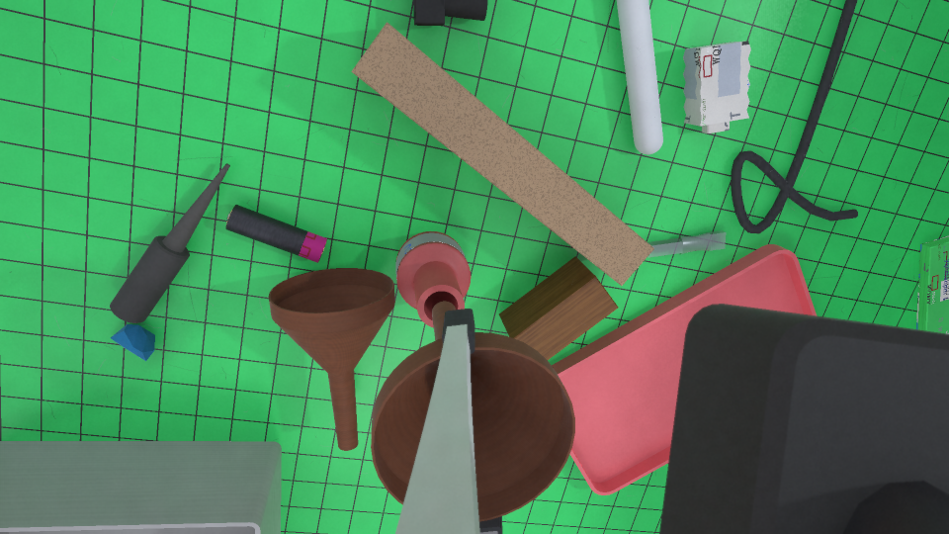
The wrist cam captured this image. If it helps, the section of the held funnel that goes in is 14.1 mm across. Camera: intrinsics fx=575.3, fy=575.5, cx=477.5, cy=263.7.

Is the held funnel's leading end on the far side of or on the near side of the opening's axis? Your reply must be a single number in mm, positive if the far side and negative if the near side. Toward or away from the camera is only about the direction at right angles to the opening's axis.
-2.2

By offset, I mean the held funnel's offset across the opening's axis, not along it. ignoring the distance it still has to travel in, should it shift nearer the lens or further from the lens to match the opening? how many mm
further from the lens, 2.2 mm

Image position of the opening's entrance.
(441, 306)

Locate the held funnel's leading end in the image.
(444, 312)

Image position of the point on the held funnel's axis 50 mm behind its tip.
(457, 365)

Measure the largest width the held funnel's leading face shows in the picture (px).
24 px

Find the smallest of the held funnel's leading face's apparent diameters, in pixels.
22 px

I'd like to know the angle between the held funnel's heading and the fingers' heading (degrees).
9°

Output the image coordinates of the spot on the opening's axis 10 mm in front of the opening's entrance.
(443, 315)

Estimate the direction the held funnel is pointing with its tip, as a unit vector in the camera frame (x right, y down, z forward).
[-0.16, -0.33, 0.93]

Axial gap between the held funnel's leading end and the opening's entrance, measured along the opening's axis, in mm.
11.8 mm

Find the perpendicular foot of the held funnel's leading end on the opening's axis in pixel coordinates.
(443, 317)

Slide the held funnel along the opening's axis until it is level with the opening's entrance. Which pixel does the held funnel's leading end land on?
(441, 302)

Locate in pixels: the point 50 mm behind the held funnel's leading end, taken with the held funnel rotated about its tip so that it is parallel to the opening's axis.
(457, 365)
